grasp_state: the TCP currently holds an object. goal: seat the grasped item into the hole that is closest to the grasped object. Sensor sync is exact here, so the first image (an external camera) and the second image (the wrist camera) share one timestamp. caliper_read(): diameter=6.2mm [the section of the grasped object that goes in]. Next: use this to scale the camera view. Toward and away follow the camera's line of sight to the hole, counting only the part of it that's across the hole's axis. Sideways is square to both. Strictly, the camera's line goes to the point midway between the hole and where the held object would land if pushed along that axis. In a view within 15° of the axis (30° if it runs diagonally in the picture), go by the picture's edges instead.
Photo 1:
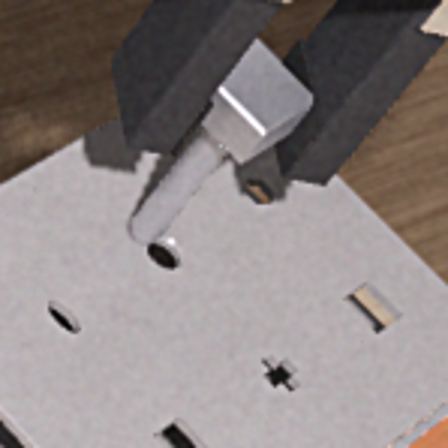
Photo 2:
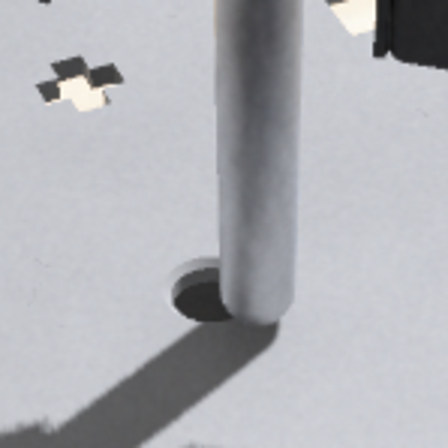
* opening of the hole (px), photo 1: (164, 252)
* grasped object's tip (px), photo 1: (140, 237)
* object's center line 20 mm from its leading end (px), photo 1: (189, 172)
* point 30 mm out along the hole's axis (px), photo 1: (241, 153)
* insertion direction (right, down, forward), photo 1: [-0.32, 0.63, 0.71]
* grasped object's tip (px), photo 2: (257, 316)
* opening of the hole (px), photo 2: (210, 289)
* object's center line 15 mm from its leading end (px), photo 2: (258, 154)
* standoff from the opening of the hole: 0.2 mm
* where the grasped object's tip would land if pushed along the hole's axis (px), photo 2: (257, 318)
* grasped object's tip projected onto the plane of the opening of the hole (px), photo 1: (139, 237)
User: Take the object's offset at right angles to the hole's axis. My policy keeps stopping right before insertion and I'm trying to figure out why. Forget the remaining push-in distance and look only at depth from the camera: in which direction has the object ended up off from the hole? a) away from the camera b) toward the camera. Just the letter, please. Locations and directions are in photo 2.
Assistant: b
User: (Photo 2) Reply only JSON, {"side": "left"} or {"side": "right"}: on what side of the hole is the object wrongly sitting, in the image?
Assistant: {"side": "right"}
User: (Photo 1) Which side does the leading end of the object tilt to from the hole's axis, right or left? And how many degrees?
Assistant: 0°
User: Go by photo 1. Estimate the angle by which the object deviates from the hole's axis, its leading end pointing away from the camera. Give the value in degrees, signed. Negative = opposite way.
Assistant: 0
